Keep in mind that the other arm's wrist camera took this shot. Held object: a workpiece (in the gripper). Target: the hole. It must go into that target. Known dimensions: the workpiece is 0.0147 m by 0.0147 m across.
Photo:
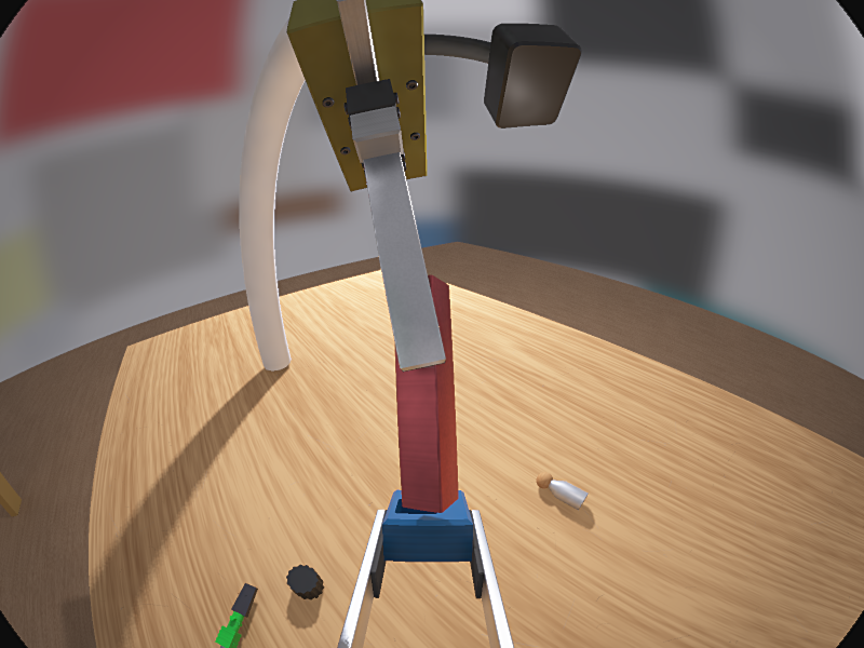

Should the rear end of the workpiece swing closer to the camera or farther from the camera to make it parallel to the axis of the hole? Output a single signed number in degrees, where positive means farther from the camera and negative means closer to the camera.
-0.1

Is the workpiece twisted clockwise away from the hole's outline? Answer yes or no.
Yes

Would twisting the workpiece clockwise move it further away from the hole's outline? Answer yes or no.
Yes

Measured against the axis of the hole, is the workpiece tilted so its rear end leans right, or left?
Left

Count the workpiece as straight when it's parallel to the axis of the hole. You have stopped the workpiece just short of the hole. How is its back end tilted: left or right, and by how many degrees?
Left, 2.4°

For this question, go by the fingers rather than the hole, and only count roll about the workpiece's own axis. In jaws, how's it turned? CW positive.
+26.3°

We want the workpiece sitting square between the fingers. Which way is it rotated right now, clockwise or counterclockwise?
Right now it's rotated clockwise, by 26.3°.

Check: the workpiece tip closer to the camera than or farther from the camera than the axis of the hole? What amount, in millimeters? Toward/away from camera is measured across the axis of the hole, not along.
Closer, 14.8 mm

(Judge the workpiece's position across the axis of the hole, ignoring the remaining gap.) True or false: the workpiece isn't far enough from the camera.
True

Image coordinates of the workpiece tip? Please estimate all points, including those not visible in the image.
(431, 502)

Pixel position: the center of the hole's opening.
(416, 506)

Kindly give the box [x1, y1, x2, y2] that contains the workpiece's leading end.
[401, 493, 459, 513]

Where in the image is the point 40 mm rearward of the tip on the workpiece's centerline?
(426, 388)

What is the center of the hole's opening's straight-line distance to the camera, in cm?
13.2 cm

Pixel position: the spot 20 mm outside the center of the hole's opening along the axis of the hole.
(416, 458)

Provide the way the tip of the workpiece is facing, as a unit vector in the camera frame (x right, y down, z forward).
[0.04, 0.98, -0.17]

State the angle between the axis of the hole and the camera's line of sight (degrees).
67.4 degrees

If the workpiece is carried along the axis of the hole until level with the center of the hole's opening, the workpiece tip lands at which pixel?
(431, 521)

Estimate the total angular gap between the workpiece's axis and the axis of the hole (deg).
2.4 degrees
